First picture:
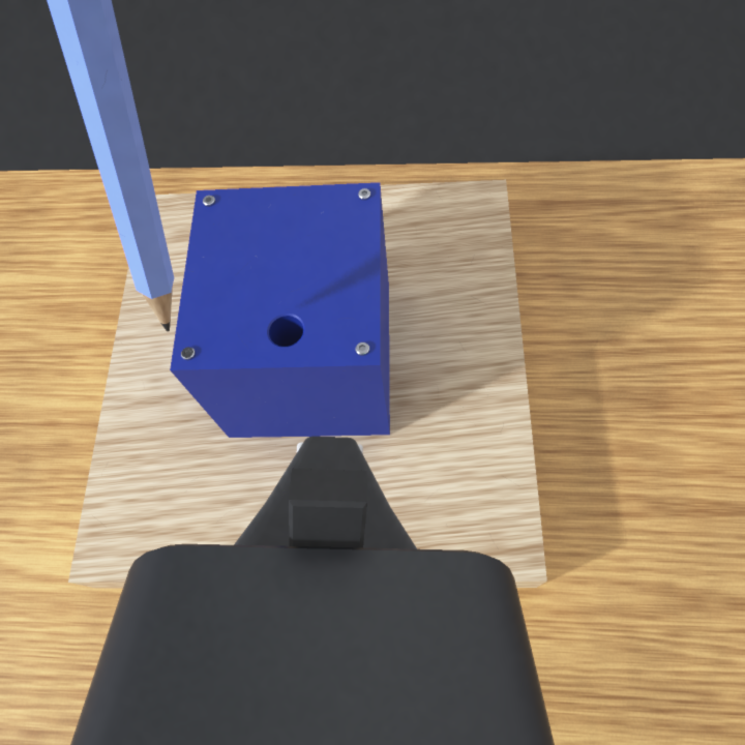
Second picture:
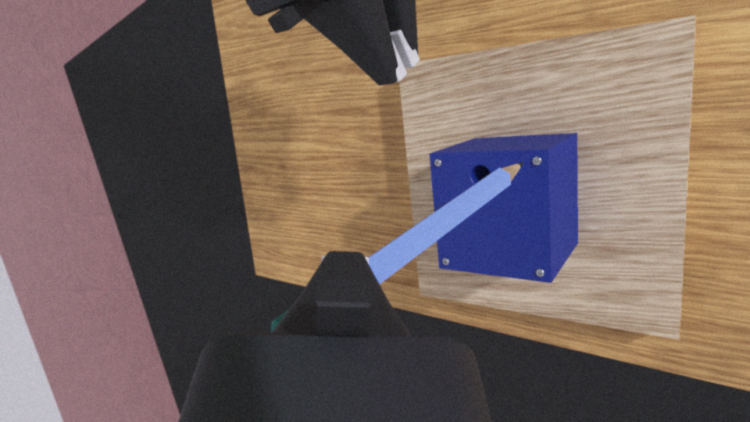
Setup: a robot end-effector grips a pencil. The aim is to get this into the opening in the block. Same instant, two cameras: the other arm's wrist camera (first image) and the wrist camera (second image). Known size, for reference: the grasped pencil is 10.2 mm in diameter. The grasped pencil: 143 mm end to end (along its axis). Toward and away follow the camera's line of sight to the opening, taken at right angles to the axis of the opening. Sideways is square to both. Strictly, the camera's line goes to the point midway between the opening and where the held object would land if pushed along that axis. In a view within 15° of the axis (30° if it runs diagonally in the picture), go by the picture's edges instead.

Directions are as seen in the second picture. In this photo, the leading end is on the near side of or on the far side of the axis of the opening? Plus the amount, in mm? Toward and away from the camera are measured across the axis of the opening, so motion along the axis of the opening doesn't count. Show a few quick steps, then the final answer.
The second picture: leading end at x=522, y=163, opening at x=480, y=175
The first picture: leading end at x=167, y=330, opening at x=285, y=330
Let g be the gap along the axis, d the offset away from the second picture's camera, and s the offset downward in the second picture
s ≈ 4.5 mm
In the second picture it looks -19.7 mm out along the axis: 0.42 g + 0.91 d - 0.02 s = -19.7
In the first picture it looks 12.5 mm out along the axis: 0.5 g + 0.06 d + 0.86 s = 12.5
Solving: g = 21.0 mm, d = -31.2 mm
=> Near side, 31.2 mm
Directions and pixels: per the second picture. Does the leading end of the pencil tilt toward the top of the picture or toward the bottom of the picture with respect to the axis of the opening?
Up
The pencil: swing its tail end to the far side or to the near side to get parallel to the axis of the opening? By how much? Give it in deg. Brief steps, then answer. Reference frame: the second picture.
If it were straight, the pencil would be seen about 20° from end-on
It's seen about 33° from end-on
Its tail end leans 33 - 20 = 13° to the far side, so its leading end points to the near side
=> Near side, 13°
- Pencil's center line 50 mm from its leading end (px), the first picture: x=131, y=195
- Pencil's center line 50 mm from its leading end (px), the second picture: x=464, y=204
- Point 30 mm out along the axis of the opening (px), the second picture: x=457, y=187
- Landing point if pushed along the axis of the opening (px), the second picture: x=534, y=156
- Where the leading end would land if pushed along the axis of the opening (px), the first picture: x=191, y=360
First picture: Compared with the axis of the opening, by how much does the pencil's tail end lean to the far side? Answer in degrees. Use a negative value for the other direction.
+3
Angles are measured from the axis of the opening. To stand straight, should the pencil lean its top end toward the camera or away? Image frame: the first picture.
toward
